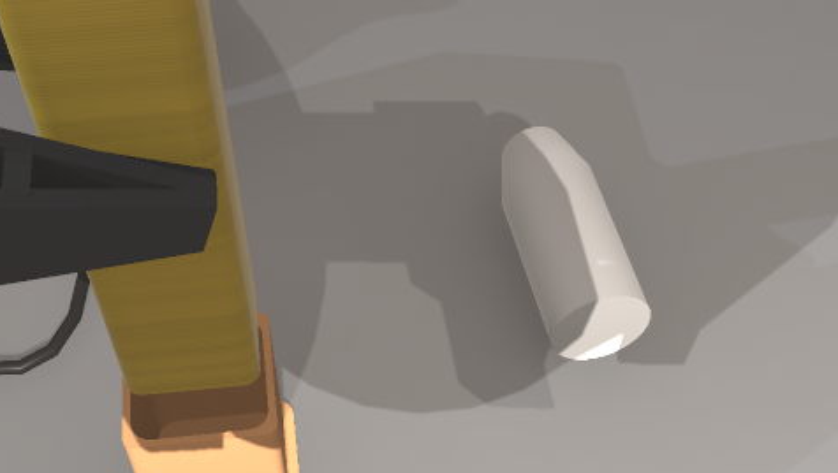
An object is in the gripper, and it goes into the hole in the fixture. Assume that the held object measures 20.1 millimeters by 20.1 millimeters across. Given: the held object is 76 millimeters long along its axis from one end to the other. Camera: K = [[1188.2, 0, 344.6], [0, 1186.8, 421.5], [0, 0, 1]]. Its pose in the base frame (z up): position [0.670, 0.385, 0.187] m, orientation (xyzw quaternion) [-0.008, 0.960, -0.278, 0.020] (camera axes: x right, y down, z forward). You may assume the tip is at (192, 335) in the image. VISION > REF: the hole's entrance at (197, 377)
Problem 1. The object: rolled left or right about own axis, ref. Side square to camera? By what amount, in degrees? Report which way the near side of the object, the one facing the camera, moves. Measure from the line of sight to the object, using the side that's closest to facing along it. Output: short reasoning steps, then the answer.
Across its tip, its midline runs from (126, 341) to (257, 328)
Square to the camera, that would run from (127, 350) to (256, 319)
So it's rolled about 10° left
Answer: 10° left

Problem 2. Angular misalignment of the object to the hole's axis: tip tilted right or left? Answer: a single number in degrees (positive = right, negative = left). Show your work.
Tip at (192, 335)
50 mm back along its center line: (130, 85)
If it were straight, that would be at (130, 79)
The difference has a component of 1.8 px left
At about 8.64 px/mm, that's 1.8 / 8.64 = 0.2 mm
Its rear end leans asin(0.2 / 50) = 0° that way
Answer: 0

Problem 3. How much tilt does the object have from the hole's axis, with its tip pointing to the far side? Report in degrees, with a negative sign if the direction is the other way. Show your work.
If it were straight, the object would be seen about 38° from end-on
It's seen about 37° from end-on
Its rear end leans 38 - 37 = 1° to the near side, so its tip points to the far side
Answer: 1

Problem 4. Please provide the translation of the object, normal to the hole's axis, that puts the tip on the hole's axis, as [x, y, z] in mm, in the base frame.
[0.7, 0.0, 0.0]

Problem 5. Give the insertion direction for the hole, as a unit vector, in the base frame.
[0.00, 0.00, -1.00]

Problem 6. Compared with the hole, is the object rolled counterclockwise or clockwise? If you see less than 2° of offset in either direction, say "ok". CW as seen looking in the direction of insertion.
ok

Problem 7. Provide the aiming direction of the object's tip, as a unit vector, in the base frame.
[0.00, -0.02, -1.00]
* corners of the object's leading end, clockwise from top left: (126, 289), (254, 277), (261, 383), (125, 396)
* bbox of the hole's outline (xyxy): [130, 317, 269, 441]
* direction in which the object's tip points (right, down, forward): [0.03, 0.52, 0.85]
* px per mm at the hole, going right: 6.3
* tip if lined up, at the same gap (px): (187, 335)
